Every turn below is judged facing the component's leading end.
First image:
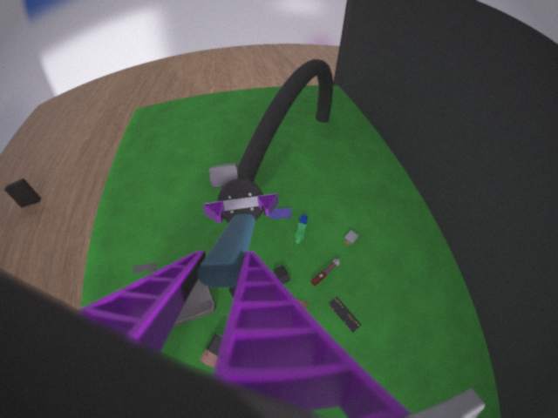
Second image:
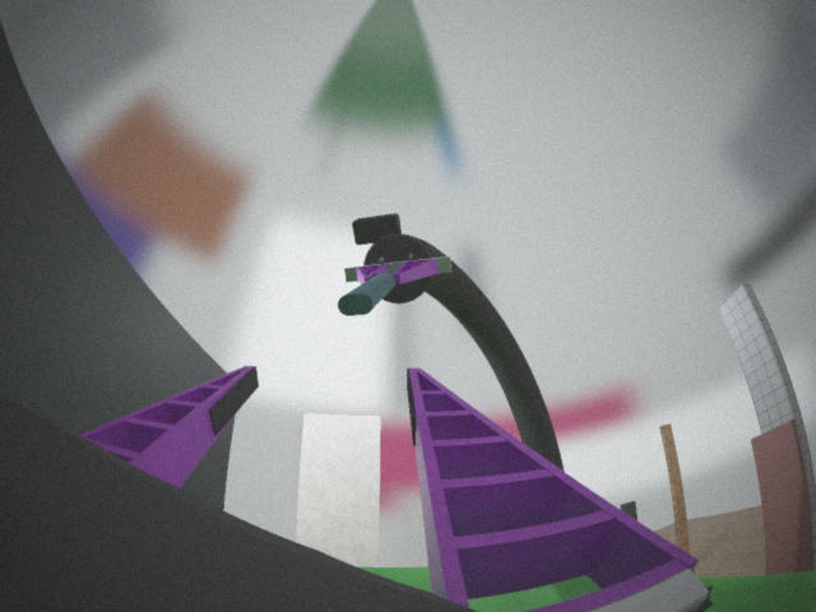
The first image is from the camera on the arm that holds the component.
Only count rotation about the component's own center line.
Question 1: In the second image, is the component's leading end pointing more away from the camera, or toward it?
toward
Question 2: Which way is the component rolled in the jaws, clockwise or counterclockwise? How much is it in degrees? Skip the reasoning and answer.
clockwise, 1°
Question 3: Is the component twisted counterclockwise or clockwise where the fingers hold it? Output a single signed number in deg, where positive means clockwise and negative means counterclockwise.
1
